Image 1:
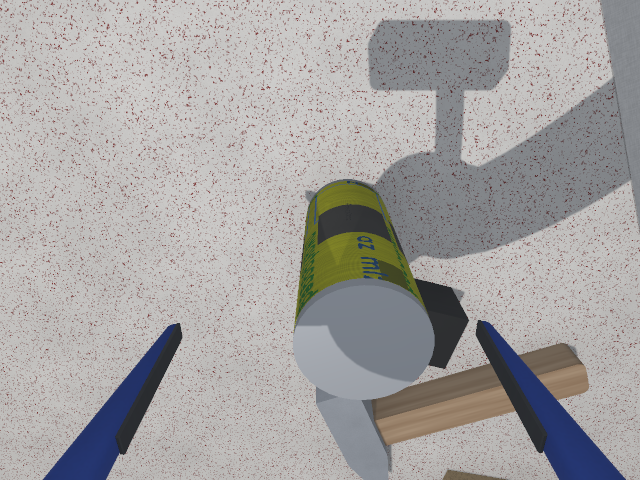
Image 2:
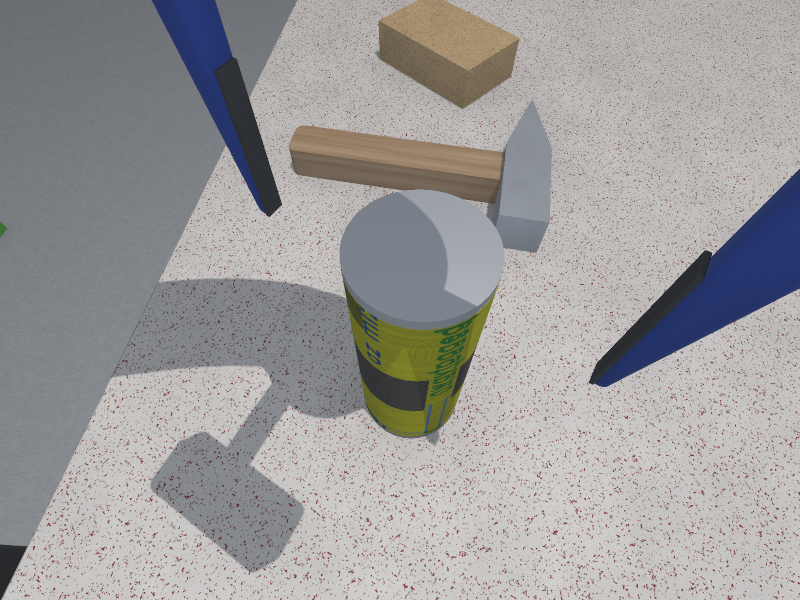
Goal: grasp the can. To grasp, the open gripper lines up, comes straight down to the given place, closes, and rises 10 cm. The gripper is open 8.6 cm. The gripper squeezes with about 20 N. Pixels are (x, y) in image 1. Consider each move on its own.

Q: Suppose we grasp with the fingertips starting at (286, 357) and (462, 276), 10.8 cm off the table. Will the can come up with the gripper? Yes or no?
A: Yes

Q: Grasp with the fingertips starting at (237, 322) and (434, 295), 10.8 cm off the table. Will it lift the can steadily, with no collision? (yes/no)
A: yes

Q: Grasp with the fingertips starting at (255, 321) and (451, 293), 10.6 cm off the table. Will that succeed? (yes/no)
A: yes

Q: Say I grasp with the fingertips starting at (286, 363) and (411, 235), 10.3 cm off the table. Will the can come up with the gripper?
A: Yes.

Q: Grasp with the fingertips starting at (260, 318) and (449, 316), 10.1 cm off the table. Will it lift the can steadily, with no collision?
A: Yes

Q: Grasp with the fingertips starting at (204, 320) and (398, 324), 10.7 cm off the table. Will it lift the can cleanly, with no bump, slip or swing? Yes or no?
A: No

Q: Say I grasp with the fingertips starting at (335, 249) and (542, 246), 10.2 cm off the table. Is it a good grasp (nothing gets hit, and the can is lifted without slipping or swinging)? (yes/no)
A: no

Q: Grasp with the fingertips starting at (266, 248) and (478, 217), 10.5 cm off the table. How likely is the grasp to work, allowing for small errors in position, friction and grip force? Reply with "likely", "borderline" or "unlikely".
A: unlikely

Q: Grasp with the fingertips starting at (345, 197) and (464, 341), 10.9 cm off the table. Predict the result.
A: A finger catches its edge, and pushes it aside.

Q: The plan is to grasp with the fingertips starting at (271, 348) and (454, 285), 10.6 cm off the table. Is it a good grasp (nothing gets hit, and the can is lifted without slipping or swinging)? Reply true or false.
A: true
